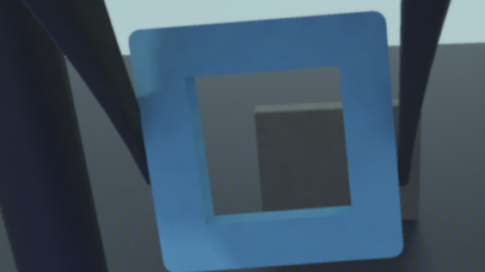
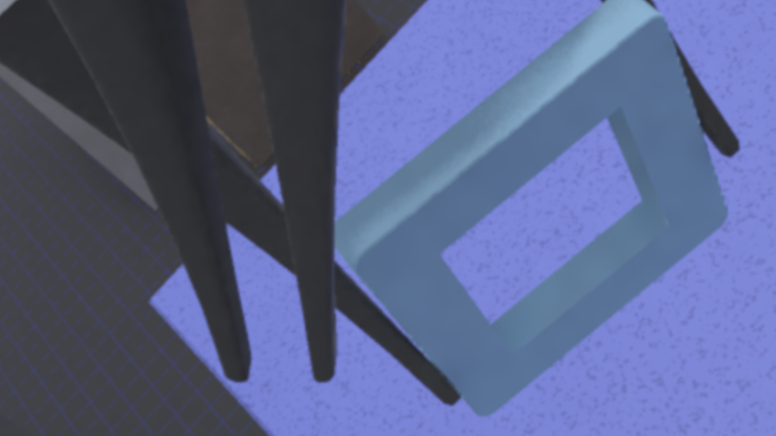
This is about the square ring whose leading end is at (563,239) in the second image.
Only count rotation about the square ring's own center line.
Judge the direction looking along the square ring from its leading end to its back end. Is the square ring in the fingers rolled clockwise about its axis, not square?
Yes
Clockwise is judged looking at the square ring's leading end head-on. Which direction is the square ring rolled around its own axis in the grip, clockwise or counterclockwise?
Clockwise
